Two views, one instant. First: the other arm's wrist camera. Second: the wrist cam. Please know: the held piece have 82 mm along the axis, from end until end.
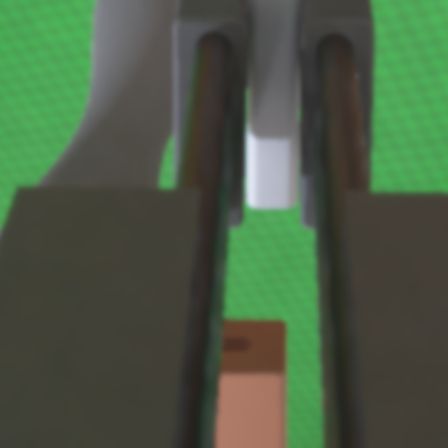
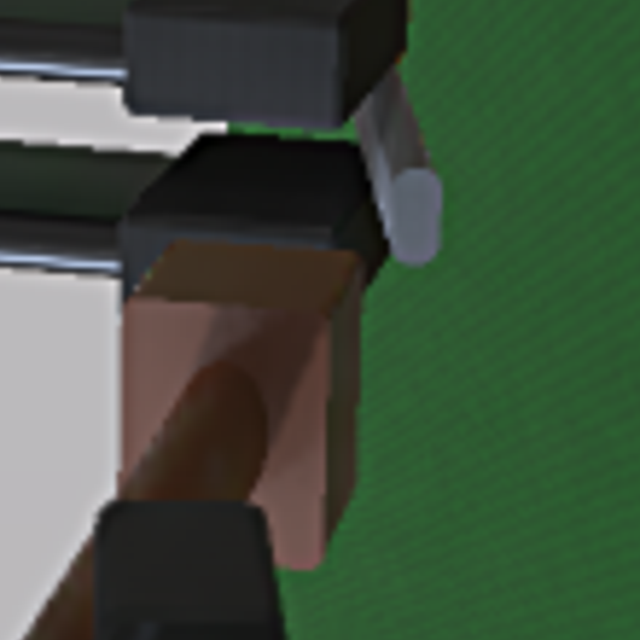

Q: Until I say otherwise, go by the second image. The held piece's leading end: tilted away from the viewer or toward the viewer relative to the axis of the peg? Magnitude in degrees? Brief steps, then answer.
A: Leading end at (262, 366)
20 mm back along its center line: (202, 467)
If it were straight, that would be at (280, 475)
The difference has a component of 23.7 px toward the viewer
At about 17.58 px/mm, that's 23.7 / 17.58 = 1.3 mm
Its rear end leans asin(1.3 / 20) = 4° that way, so its leading end points away from the viewer
So: away, 4 degrees

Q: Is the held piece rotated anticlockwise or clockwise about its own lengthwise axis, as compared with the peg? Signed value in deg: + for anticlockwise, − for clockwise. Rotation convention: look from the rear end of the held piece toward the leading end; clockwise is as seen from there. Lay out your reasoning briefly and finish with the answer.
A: Across its leading end, its midline runs from (164, 359) to (360, 374)
Matched to the peg, that would run from (164, 358) to (360, 374)
So it's rolled about 0°
So: 0

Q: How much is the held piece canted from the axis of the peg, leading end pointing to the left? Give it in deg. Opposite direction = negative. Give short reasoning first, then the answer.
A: Leading end at (262, 366)
20 mm back along its center line: (202, 467)
If it were straight, that would be at (280, 475)
The difference has a component of 74.5 px to the left
At about 18.44 px/mm, that's 74.5 / 18.44 = 4.0 mm
Its rear end leans asin(4.0 / 20) = 12° that way, so its leading end points to the right
So: -12

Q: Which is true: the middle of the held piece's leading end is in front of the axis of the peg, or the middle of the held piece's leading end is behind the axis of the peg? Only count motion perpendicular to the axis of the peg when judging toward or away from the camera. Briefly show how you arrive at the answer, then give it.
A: The second image: leading end at (262, 366), peg at (416, 216)
The first image: leading end at (225, 344), peg at (272, 199)
Let g be the gap along the axis, d the offset away from the second image's camera, and s the offset to the right in the second image
s ≈ -11.2 mm
In the second image it looks 5.6 mm out along the axis: 0.27 g + 0.96 d + 0.08 s = 5.6
In the first image it looks 17.3 mm out along the axis: 0.75 g - 0.17 d - 0.63 s = 17.3
Solving: g = 14.3 mm, d = 2.7 mm
So: behind
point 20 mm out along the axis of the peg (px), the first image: (270, 319)
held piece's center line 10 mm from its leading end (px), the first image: (226, 414)
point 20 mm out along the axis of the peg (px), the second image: (446, 307)
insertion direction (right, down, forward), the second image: [0.00, -0.22, 0.97]
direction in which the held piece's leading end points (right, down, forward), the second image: [0.21, -0.20, 0.96]
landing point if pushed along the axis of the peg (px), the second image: (250, 299)
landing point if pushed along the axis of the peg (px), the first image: (224, 256)
